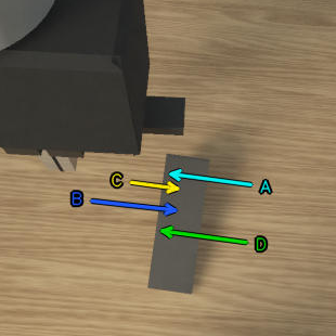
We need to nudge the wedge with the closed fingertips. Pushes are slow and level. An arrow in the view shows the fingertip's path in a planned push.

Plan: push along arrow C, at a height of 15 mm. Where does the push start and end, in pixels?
From (131, 182) to (177, 188)

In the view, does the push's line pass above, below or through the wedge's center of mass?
Above it

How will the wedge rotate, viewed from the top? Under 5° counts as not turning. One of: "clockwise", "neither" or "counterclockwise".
clockwise
